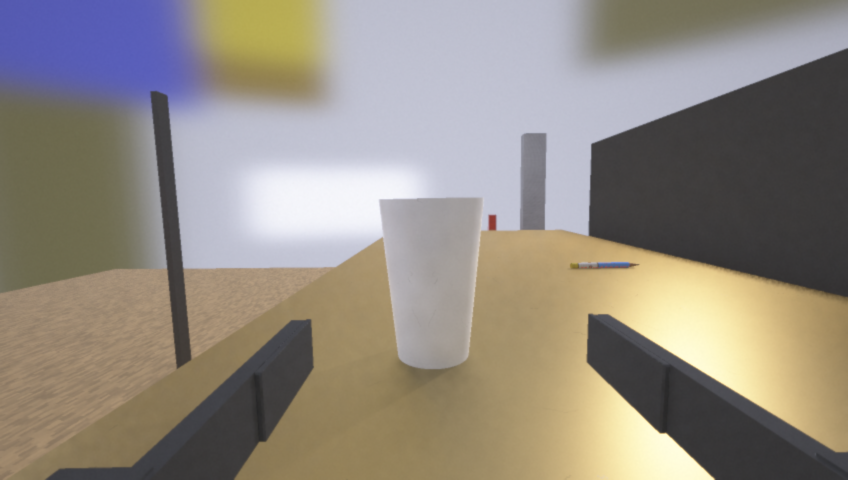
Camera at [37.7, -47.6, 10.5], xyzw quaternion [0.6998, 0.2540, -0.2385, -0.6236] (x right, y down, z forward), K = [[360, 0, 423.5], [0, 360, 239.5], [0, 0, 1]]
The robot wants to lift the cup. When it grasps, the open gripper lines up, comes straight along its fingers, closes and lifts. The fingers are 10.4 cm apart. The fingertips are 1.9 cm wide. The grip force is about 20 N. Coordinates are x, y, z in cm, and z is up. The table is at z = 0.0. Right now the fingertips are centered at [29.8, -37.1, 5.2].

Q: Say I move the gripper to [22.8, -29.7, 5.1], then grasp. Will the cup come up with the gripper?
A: Yes.

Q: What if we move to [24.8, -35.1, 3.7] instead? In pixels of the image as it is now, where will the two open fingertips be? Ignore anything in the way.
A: [294, 335] and [497, 331]

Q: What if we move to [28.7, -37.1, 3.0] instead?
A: [300, 388] and [557, 383]
